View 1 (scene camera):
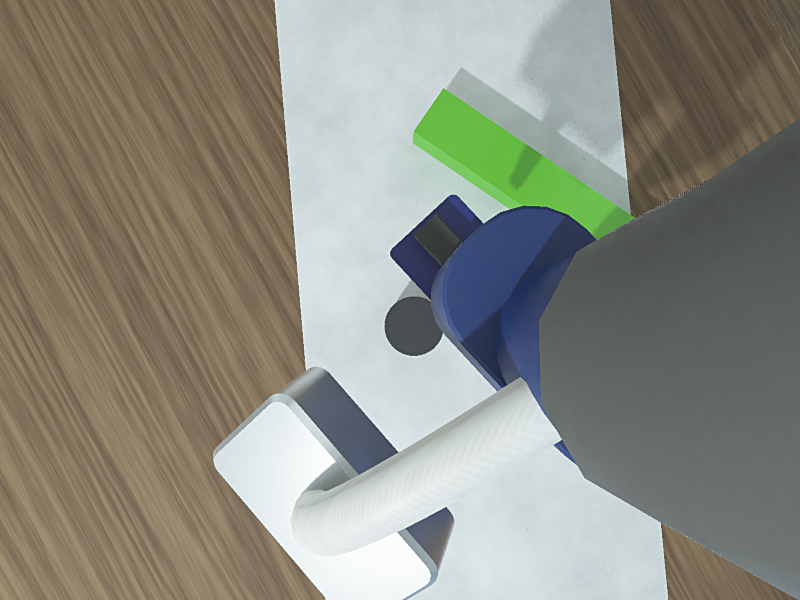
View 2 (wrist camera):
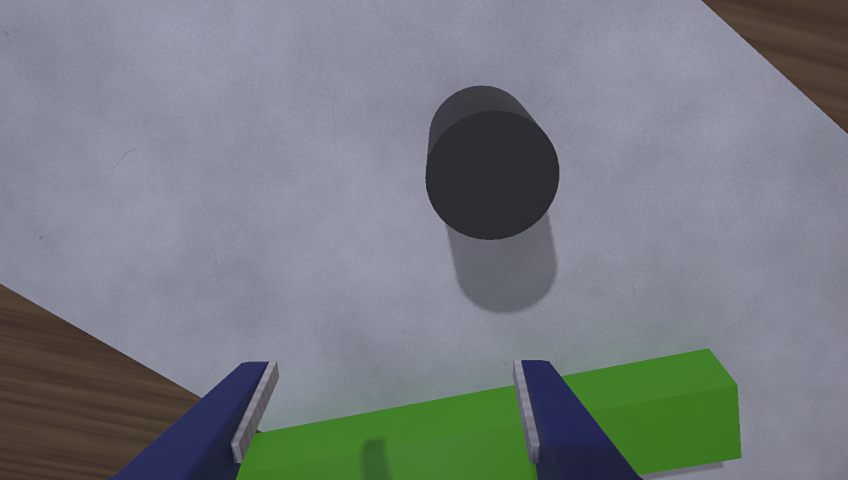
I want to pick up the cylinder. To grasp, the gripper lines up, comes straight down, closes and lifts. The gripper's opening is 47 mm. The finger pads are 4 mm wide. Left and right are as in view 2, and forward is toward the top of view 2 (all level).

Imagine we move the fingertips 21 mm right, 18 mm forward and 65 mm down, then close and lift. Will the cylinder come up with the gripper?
Yes.
